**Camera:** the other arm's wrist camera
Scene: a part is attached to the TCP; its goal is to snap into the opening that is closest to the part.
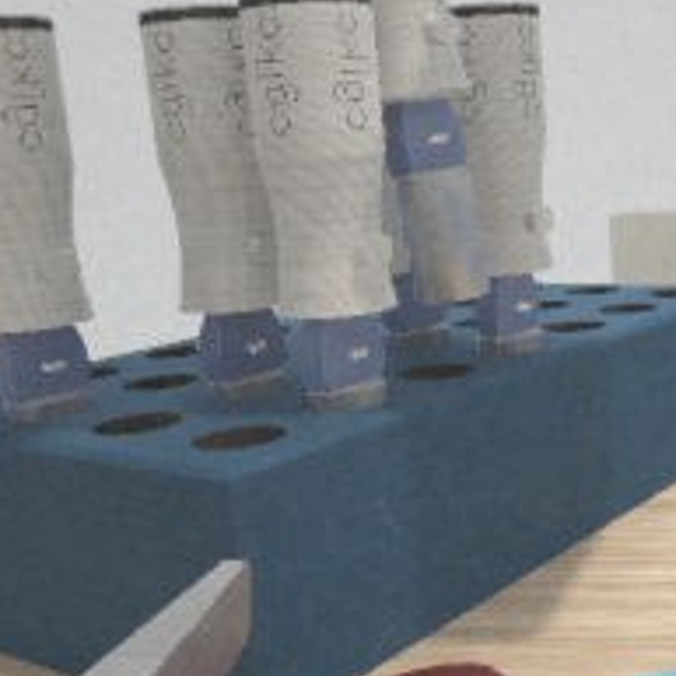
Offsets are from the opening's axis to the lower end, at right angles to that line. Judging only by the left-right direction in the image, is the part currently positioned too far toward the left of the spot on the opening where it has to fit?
No

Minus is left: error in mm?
4.8 mm

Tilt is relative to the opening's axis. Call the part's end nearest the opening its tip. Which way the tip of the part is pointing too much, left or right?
It points too much to the right.

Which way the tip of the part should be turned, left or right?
It should be turned to the left.
